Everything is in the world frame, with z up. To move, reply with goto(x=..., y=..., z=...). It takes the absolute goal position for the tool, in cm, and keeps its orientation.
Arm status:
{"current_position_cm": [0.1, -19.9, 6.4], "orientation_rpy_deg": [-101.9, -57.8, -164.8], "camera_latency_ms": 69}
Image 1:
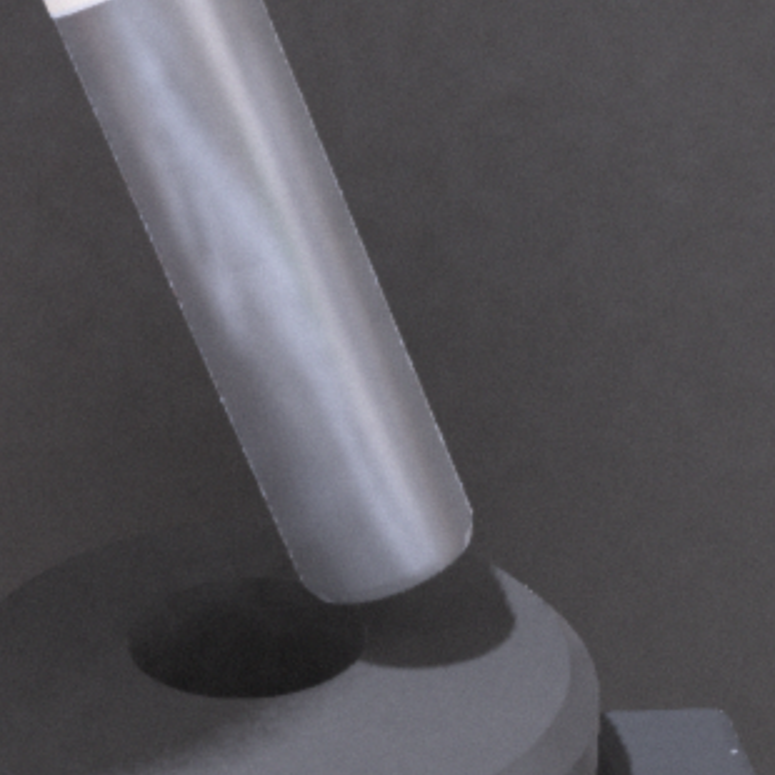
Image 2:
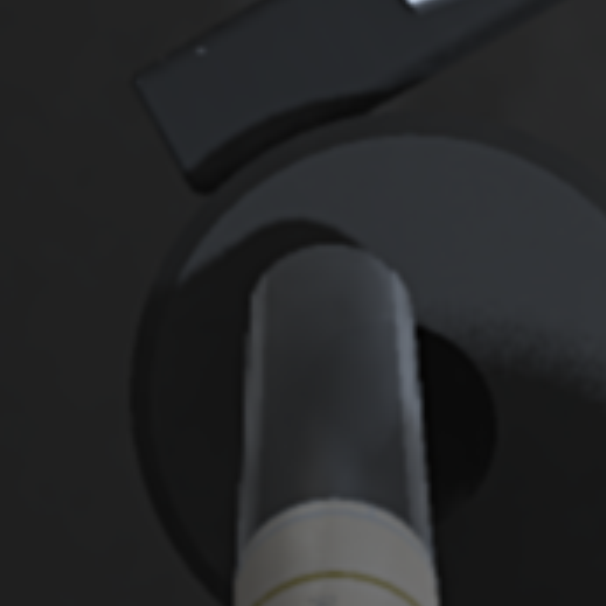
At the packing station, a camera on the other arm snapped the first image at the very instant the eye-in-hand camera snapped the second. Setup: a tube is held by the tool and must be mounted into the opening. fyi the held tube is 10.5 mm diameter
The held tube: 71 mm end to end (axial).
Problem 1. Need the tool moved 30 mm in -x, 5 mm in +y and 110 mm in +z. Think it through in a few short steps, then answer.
Now at [0.1, -19.9, 6.4]
Move by [-3.0, 0.5, 11.0]
x: 0.1 - 3.0 = -2.9
y: -19.9 + 0.5 = -19.4
z: 6.4 + 11.0 = 17.4
=> goto(x=-2.9, y=-19.4, z=17.4)
